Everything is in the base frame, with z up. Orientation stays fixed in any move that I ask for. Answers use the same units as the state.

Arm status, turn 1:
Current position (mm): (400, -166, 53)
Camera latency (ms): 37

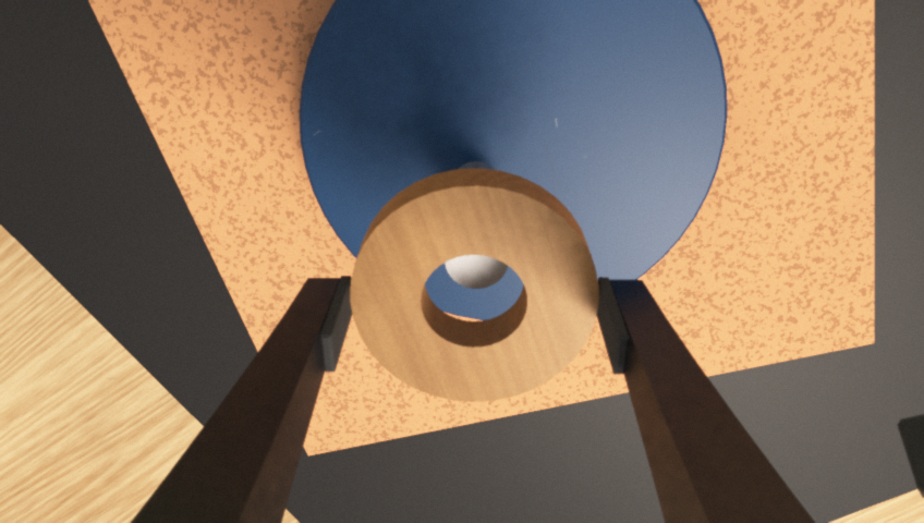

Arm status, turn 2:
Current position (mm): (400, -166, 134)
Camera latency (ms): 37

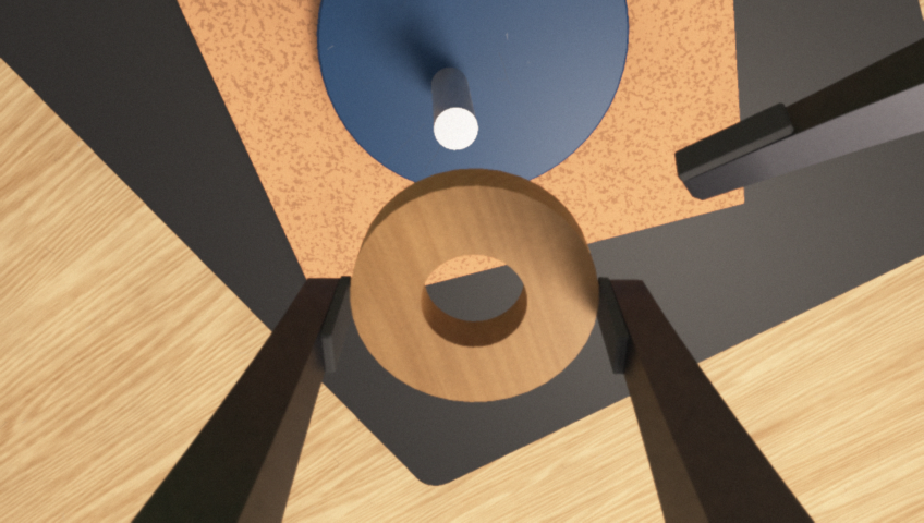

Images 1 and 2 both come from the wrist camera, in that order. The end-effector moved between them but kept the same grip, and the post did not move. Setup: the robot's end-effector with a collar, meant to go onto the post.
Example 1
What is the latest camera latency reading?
37 ms
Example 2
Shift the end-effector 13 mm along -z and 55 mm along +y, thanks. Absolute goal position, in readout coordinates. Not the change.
(400, -111, 121)
